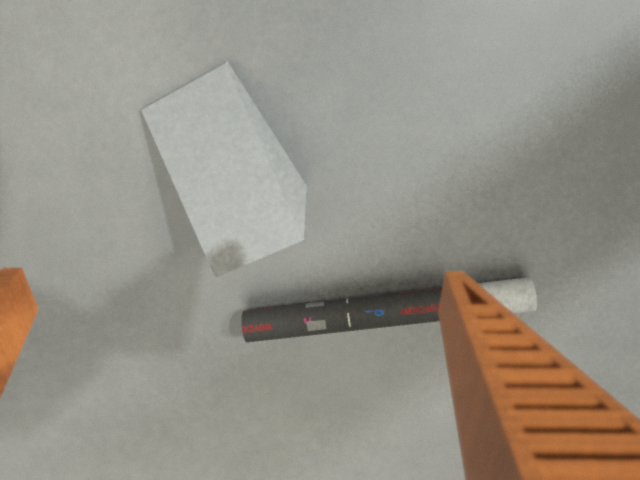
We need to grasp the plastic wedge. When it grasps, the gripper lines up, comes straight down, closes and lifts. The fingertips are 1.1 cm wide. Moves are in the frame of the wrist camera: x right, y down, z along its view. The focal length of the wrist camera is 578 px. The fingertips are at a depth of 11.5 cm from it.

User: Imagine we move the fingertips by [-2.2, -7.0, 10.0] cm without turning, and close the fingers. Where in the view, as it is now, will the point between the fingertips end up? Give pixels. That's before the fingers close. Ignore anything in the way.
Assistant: [217, 80]

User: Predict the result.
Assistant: It slips out of the fingers as they lift.

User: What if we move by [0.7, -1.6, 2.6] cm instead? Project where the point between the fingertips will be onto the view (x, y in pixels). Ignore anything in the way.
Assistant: [278, 217]

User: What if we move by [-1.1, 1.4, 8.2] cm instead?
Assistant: [238, 309]

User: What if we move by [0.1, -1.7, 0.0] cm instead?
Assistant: [242, 204]

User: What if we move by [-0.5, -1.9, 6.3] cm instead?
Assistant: [249, 212]

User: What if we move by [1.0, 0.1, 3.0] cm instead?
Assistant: [292, 283]

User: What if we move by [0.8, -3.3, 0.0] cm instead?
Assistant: [277, 124]

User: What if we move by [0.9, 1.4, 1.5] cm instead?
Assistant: [286, 346]
